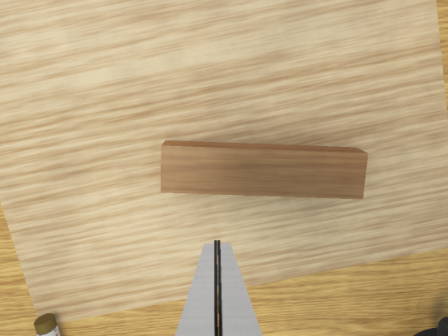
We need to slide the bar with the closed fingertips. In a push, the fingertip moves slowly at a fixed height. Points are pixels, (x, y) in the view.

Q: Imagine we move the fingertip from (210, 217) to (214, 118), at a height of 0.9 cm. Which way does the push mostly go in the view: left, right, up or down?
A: up

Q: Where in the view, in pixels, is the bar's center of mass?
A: (261, 169)

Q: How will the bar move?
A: It slides, and turns clockwise by about 40° (seen from above).
